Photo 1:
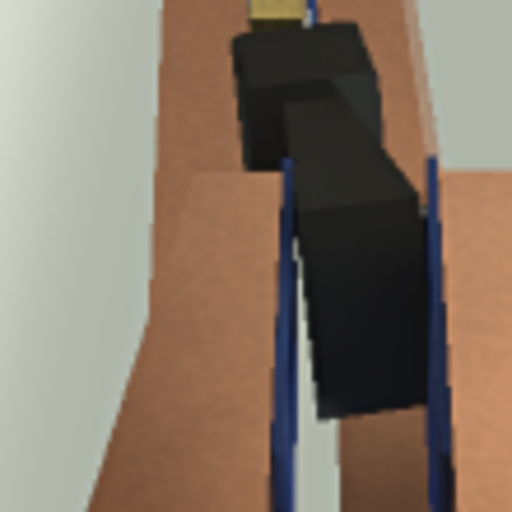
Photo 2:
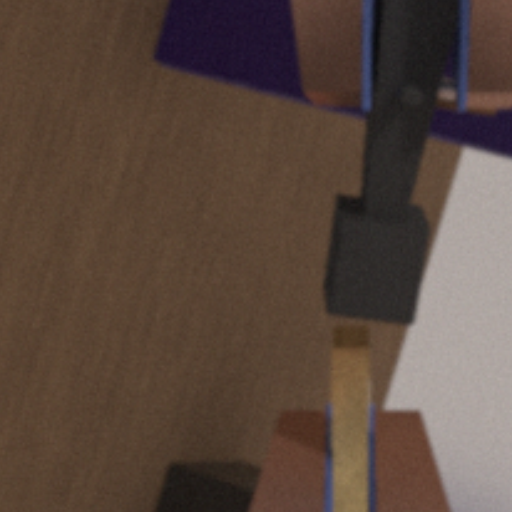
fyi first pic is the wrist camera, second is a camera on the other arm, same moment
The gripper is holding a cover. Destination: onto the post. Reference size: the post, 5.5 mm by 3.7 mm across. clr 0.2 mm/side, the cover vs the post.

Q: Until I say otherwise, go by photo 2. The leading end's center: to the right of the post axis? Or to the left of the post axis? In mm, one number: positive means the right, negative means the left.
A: 1.7

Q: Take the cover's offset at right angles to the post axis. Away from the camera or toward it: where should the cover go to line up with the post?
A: Away from it

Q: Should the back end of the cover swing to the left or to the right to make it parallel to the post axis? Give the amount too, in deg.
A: 8° left

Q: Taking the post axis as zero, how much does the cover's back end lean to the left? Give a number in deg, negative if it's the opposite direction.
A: -8

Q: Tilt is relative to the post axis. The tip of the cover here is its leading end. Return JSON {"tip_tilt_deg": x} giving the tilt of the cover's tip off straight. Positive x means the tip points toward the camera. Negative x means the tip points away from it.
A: {"tip_tilt_deg": 7}

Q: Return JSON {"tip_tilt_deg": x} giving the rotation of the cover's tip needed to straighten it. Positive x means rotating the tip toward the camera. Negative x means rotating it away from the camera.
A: {"tip_tilt_deg": -7}
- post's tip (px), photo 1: [276, 53]
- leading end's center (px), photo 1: [300, 96]
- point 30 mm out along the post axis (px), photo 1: [265, 295]
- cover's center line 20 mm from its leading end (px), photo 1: [339, 220]
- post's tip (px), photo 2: [350, 336]
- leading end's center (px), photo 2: [367, 305]
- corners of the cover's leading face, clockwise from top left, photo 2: [322, 285], [406, 296], [415, 327], [325, 315]
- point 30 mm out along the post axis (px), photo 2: [351, 42]
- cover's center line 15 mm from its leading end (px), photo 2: [390, 158]
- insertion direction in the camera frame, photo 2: [0.00, 0.87, 0.49]
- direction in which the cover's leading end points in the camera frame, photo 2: [-0.15, 0.91, 0.38]
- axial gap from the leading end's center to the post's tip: 4.0 mm
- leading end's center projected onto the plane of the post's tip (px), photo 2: [367, 341]
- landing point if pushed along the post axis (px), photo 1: [301, 67]
